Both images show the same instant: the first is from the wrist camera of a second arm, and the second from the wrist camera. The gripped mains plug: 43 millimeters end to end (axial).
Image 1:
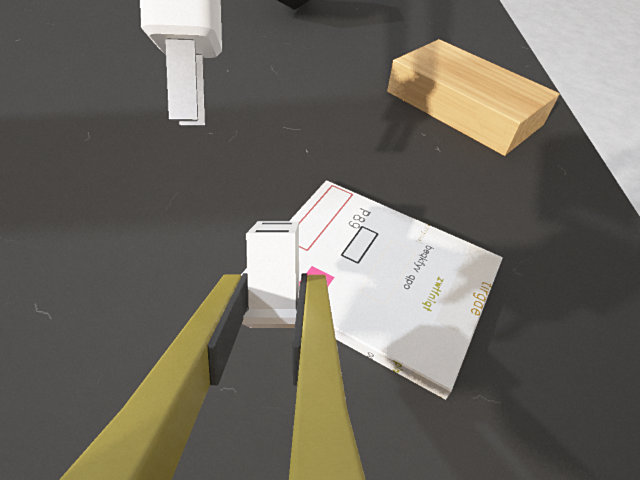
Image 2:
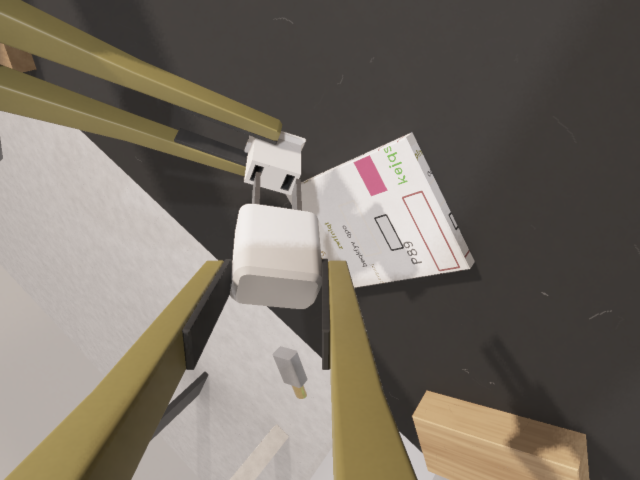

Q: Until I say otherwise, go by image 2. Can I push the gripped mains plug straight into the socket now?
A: No. Swing the gripped mains plug's rear end 2° left, pivoting on its leading end. Turn it 7° clockwise, as seen from its rear end. Move the gripped mains plug 1.6 mm left and 20.6 mm to the far side. Then push it straight in.
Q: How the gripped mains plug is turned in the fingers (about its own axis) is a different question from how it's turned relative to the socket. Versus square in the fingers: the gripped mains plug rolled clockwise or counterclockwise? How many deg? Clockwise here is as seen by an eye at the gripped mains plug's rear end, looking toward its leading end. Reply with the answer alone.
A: clockwise, 15°
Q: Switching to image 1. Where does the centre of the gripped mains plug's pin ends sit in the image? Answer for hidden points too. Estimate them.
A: [188, 124]
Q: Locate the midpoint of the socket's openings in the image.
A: [274, 226]
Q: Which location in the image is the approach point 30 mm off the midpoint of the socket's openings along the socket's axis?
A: [272, 109]
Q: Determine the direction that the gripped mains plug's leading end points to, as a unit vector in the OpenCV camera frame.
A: [0.00, 0.99, 0.13]
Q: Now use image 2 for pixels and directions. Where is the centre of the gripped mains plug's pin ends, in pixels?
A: [276, 182]
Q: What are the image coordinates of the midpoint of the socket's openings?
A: [272, 178]
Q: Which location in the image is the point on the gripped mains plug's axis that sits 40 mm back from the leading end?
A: [276, 284]
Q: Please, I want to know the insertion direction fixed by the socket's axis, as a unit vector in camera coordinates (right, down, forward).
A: [-0.03, -0.73, 0.68]
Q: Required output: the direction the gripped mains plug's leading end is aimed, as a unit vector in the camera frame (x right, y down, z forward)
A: [-0.06, -0.74, 0.67]
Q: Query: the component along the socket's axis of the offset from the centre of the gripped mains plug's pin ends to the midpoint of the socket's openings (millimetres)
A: 26.3 mm
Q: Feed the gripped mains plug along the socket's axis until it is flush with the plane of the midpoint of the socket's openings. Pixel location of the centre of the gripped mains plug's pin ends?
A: [279, 134]
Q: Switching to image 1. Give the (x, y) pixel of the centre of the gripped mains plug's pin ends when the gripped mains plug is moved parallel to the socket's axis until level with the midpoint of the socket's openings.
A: [194, 229]
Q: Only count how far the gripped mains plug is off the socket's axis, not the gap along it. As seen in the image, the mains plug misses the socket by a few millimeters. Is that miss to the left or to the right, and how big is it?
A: To the left, 20.7 mm
